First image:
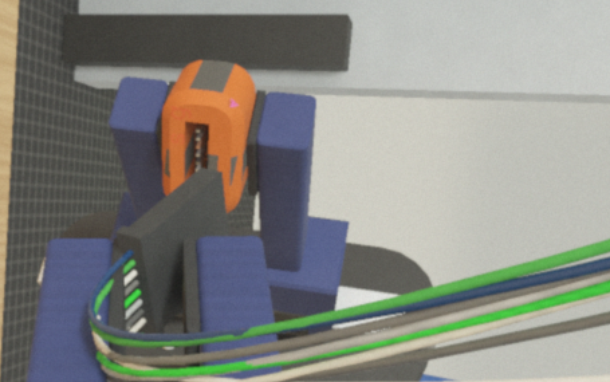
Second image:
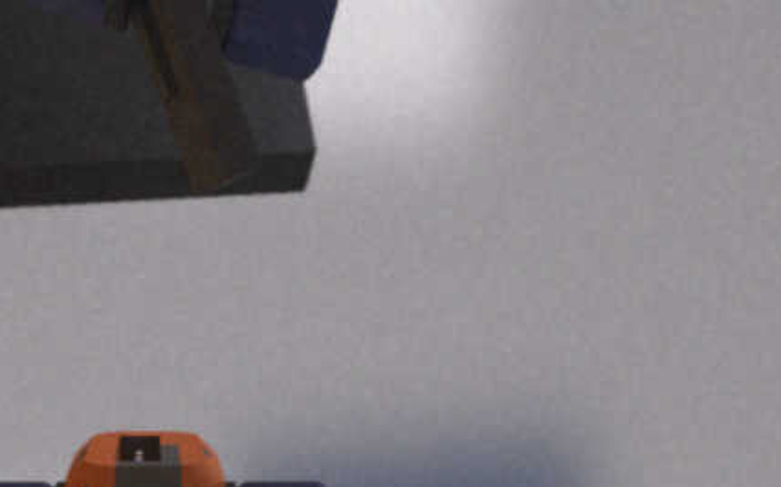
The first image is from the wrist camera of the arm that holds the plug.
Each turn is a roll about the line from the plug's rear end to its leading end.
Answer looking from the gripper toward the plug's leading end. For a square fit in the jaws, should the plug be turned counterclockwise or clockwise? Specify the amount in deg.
9° clockwise
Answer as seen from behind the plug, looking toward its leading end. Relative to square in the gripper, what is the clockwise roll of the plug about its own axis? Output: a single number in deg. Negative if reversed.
-9
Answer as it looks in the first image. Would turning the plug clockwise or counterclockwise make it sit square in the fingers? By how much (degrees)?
9° clockwise
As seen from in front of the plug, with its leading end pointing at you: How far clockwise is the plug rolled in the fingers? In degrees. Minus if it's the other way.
+9
